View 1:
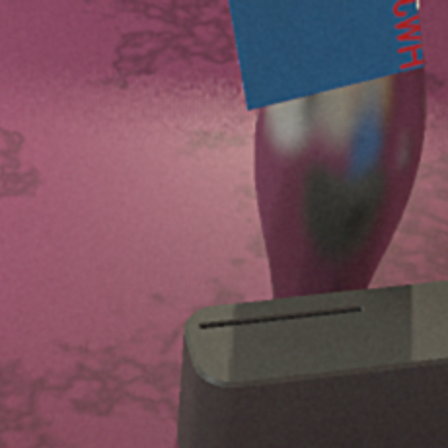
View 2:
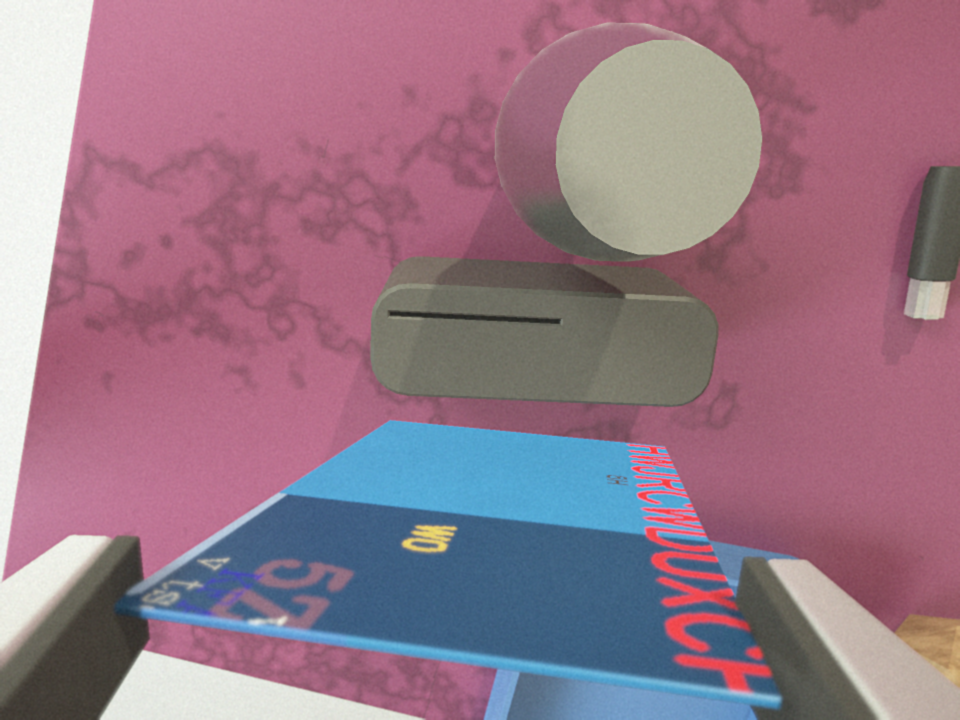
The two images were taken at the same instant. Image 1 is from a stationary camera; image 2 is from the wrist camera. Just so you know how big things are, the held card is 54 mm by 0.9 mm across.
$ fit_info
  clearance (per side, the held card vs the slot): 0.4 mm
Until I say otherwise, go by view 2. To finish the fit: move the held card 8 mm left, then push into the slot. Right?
No. Swing the held card's tail end 10 degrees right and 12 degrees down in the image, pivoting on its tip. Then make that move, and guide it straight in.
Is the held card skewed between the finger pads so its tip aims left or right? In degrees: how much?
right, 11 degrees
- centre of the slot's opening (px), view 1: x=282, y=317
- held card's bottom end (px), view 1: x=335, y=88
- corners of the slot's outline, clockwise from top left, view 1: x=202, y=324, x=359, y=306, x=360, y=310, x=203, y=327
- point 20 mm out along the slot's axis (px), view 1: x=287, y=272
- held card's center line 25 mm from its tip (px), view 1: x=324, y=12
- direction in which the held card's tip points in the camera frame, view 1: [0.17, 0.74, 0.65]
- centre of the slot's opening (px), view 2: x=475, y=318
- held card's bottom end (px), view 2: x=523, y=435
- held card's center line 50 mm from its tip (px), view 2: x=487, y=513
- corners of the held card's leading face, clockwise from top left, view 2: x=397, y=420, x=657, y=445, x=656, y=450, x=396, y=425
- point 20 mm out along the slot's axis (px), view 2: x=476, y=335
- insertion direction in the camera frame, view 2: [-0.03, -0.30, 0.95]
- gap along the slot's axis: 93 mm
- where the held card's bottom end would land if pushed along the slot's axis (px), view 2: x=501, y=318
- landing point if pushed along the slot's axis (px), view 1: x=305, y=313
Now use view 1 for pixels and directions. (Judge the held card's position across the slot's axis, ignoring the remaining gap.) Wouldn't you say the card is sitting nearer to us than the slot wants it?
No
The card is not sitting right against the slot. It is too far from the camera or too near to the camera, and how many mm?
Too far from the camera, by 3 mm.
